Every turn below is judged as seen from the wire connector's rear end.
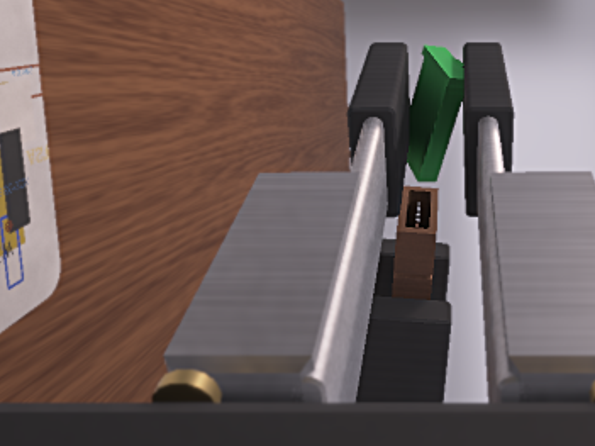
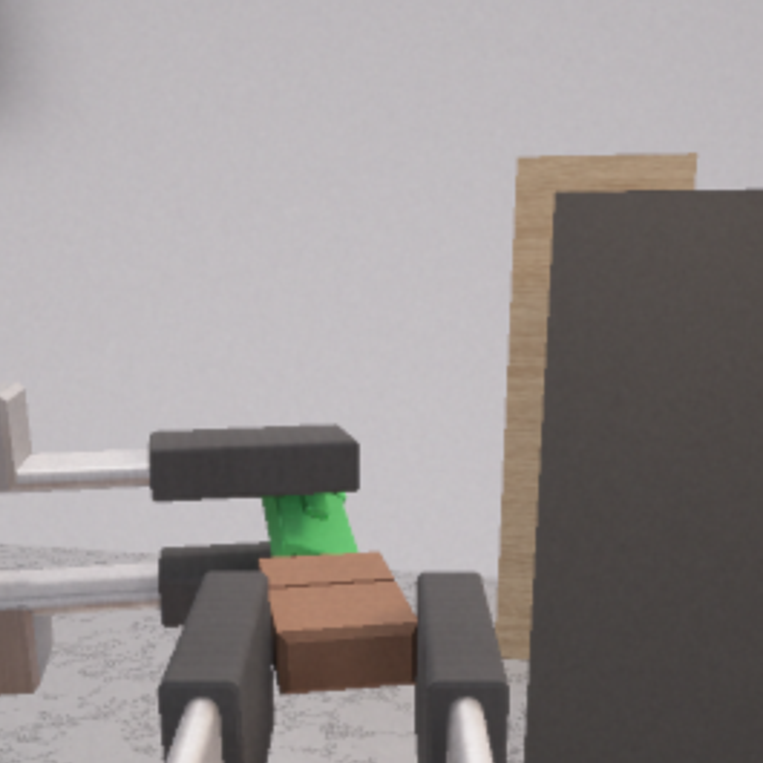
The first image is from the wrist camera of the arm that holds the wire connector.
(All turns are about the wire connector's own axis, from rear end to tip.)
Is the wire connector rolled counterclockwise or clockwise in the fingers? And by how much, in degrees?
23 degrees counterclockwise

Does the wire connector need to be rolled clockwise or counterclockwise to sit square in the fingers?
clockwise

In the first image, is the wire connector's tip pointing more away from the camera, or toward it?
away
